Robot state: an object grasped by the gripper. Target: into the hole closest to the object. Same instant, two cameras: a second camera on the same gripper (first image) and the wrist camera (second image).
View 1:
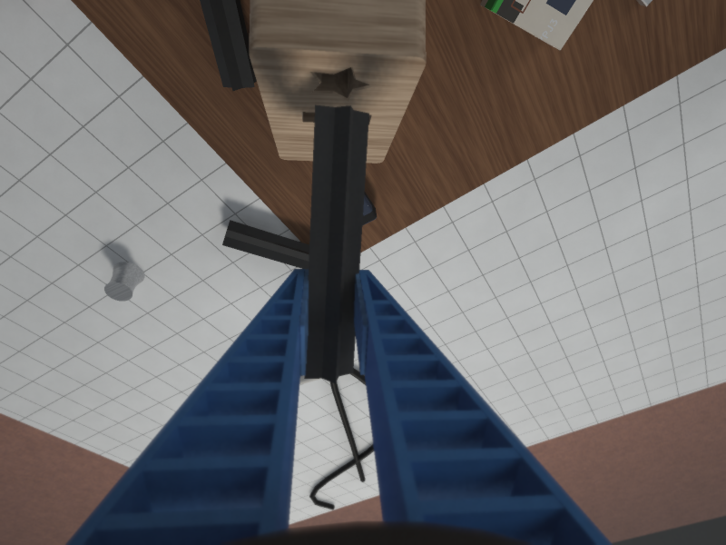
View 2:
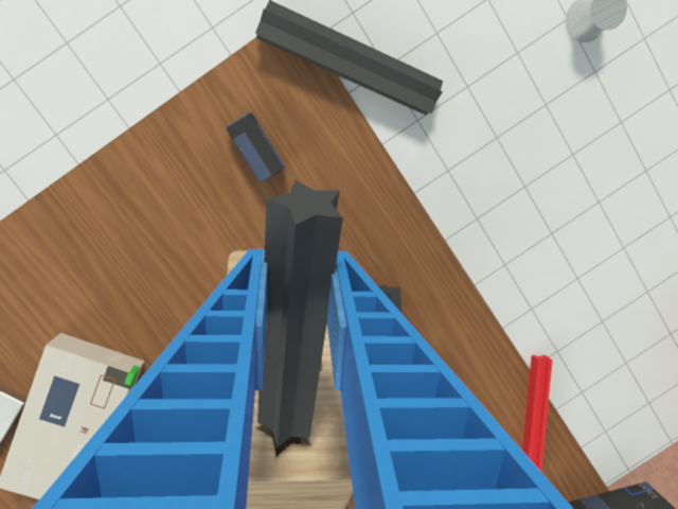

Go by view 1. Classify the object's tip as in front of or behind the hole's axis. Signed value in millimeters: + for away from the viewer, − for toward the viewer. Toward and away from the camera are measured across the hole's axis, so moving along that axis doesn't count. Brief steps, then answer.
View 1: tip at (339, 110), hole at (339, 84)
View 2: tip at (286, 422), hole at (286, 427)
Let g be the gap along the axis, d the offset away from view 1's camera, and s the offset to the right in view 1
s ≈ 0.2 mm
In view 1 it looks 7.9 mm out along the axis: 0.88 g + 0.47 d = 7.9
In view 2 it looks 1.5 mm out along the axis: 0.31 g + 0.95 d - 0.08 s = 1.5
Solving: g = 9.8 mm, d = -1.6 mm
=> -1.6
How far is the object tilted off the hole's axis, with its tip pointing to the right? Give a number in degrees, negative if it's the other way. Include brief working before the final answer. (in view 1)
Tip at (339, 110)
50 mm back along its center line: (332, 259)
If it were straight, that would be at (338, 260)
The difference has a component of 6.5 px to the left
At about 2.95 px/mm, that's 6.5 / 2.95 = 2.2 mm
Its tail end leans asin(2.2 / 50) = 3° that way, so its tip points to the right
=> 3
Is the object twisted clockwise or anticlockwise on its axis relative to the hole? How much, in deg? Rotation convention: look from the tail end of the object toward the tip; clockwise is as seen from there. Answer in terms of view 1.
0°
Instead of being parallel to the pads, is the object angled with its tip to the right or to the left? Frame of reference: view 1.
right
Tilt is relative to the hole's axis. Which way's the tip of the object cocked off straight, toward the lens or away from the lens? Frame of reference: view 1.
Toward
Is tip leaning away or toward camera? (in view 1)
toward
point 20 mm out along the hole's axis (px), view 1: (338, 142)
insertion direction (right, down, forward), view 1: [0.00, -1.00, 0.07]
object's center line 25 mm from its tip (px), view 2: (290, 377)
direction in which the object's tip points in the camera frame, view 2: [-0.12, 0.77, 0.63]
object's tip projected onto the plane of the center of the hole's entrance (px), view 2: (285, 432)
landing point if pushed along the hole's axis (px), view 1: (340, 82)
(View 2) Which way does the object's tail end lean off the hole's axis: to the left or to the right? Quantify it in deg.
1° right
